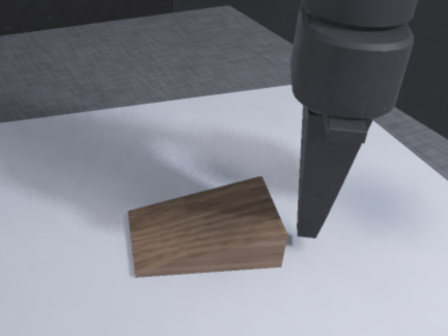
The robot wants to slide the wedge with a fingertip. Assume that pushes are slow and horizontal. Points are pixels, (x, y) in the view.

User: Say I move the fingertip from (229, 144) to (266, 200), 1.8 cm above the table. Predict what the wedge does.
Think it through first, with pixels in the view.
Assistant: In the view, it goes mostly down.
The center of mass is at (220, 227). Projected to the push's height, it's at (221, 215).
The push's line passes right of the center of mass.
Pushing down, right of the center of mass, turns it clockwise.
Answer: It slides, and turns clockwise by about 20° (seen from above).
